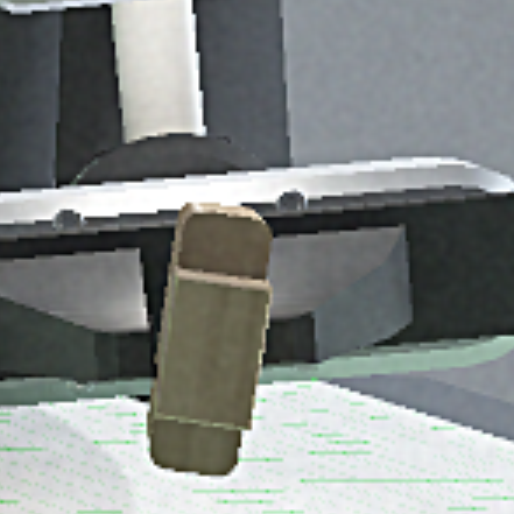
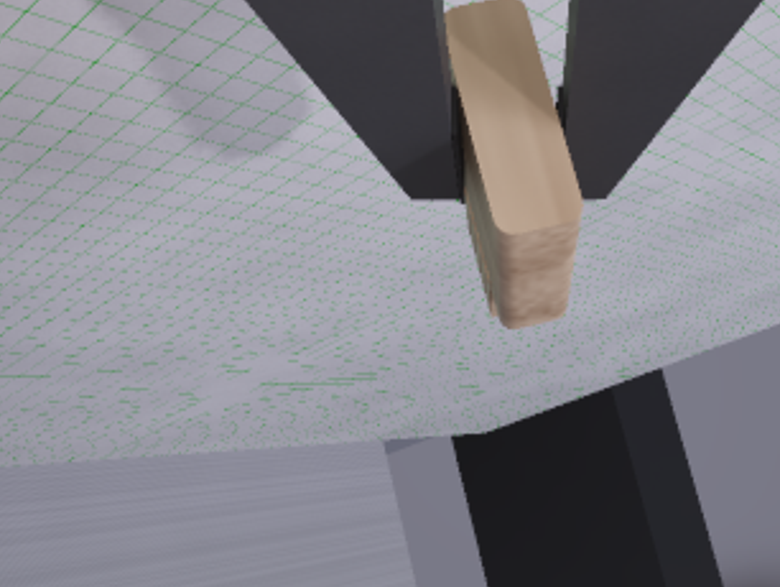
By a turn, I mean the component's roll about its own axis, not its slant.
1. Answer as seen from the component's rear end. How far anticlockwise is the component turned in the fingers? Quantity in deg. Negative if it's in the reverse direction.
13
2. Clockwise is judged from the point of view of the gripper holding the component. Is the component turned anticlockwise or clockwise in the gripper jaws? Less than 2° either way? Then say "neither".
Anticlockwise
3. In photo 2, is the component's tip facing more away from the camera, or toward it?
Away
